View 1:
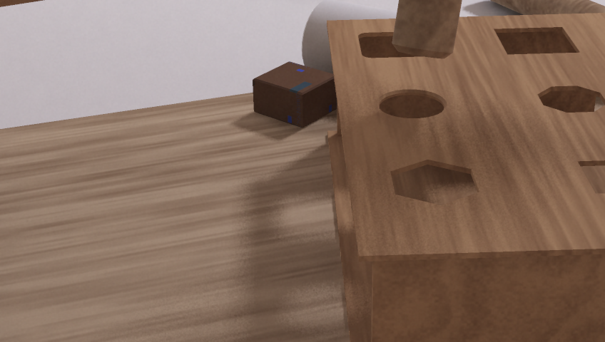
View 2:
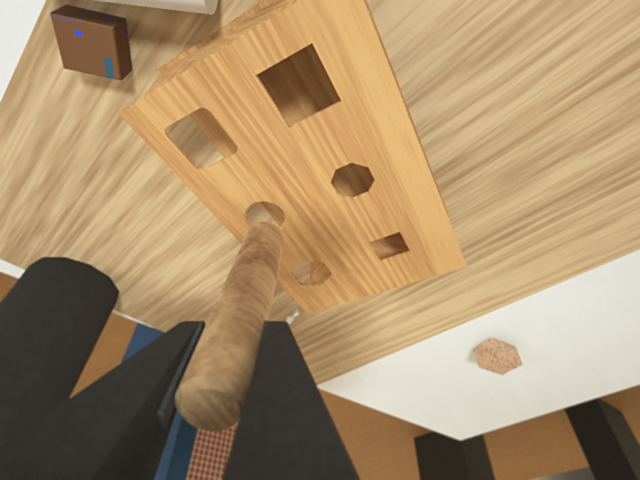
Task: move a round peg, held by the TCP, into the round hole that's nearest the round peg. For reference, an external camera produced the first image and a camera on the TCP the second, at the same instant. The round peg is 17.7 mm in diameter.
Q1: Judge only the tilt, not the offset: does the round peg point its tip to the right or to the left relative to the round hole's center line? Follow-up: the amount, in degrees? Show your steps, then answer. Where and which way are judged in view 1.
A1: Tip at (421, 54)
10 mm back along its center line: (427, 20)
If it were straight, that would be at (422, 21)
The difference has a component of 4.6 px to the right
At about 3.54 px/mm, that's 4.6 / 3.54 = 1.3 mm
Its rear end leans asin(1.3 / 10) = 7° that way, so its tip points to the left
So: left, 7°

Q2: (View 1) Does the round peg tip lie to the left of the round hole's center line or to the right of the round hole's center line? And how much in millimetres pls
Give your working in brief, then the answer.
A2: Tip at (421, 54), round hole at (411, 103)
Gap along the axis ≈ 15.3 mm
Pushed straight in, it lands at (419, 103)
Its miss has a component of 7.8 px to the right
Scale that way ≈ 3.42 px/mm
Offset = 7.8 / 3.42 = 2.3 mm
So: right, 2.3 mm

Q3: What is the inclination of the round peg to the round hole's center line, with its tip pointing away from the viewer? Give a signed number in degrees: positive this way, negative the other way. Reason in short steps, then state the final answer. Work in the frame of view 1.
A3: If it were straight, the round peg would be seen about 68° from end-on
It's seen about 87° from end-on
Its rear end leans 87 - 68 = 19° away from the viewer, so its tip points toward the viewer
So: -19
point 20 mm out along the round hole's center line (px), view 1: (413, 39)
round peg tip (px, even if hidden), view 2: (265, 237)
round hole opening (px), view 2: (265, 217)
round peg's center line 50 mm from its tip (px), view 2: (246, 296)
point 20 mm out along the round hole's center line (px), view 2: (260, 246)
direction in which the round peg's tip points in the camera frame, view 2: [0.00, -0.42, 0.91]
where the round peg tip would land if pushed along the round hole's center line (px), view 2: (269, 216)

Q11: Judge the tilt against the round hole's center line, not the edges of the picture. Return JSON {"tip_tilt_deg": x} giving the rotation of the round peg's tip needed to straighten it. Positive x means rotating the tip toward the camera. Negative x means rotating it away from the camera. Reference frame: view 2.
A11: {"tip_tilt_deg": 19}

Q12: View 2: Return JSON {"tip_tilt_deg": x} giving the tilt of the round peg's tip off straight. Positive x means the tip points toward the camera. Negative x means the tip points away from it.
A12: {"tip_tilt_deg": -19}
